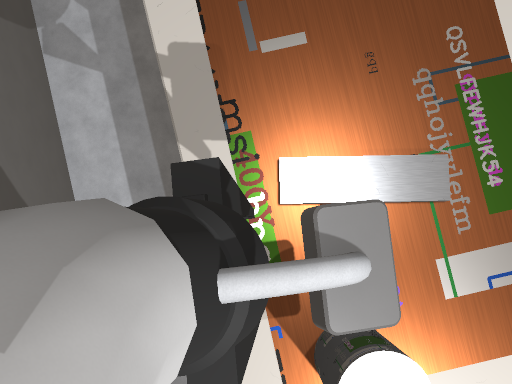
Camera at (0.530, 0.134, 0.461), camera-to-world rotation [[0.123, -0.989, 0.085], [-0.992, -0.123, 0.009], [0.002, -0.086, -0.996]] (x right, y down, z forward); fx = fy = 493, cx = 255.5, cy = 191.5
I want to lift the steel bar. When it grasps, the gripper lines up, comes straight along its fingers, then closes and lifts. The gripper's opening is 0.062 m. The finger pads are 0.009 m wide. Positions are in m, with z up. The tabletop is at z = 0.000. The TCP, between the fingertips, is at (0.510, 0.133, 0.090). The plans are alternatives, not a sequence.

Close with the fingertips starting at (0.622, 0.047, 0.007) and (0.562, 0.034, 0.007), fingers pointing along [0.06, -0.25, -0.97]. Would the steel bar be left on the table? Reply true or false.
false

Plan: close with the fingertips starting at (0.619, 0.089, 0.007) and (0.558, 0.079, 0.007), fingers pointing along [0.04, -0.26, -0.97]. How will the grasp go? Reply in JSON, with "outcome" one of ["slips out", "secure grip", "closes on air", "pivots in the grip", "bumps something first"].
{"outcome": "pivots in the grip"}

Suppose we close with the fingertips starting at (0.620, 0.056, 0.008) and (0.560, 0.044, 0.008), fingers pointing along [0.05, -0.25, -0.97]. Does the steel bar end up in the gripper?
Yes.

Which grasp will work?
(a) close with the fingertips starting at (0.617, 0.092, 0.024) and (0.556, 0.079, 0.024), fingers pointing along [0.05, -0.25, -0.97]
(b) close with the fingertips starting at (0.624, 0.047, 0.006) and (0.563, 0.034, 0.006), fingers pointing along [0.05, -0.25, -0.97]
(b)
